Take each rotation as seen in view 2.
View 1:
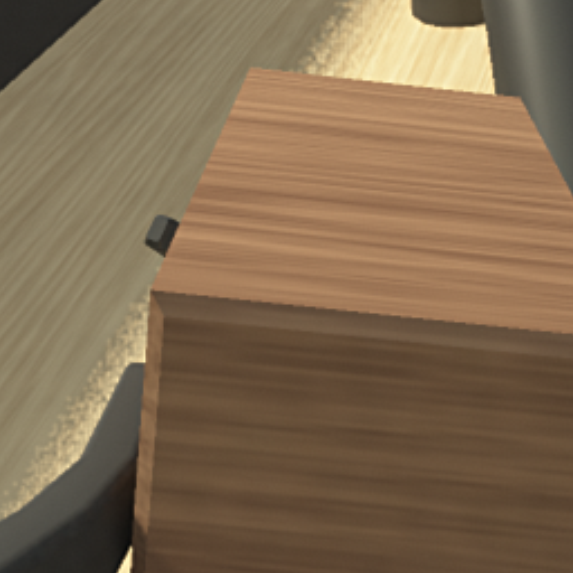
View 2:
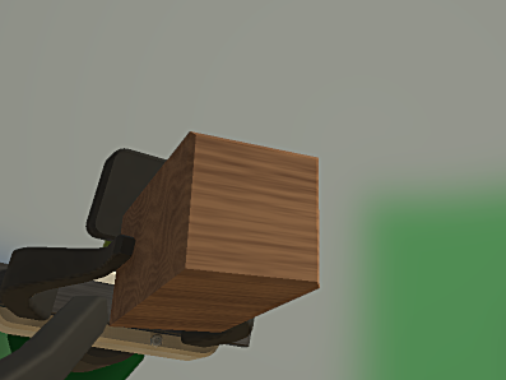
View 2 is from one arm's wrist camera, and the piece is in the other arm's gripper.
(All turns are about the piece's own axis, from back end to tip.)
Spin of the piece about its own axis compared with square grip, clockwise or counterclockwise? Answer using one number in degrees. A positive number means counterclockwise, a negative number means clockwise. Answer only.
6.6
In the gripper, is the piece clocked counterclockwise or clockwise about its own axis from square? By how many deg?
6.6° counterclockwise
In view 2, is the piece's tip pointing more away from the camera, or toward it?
toward
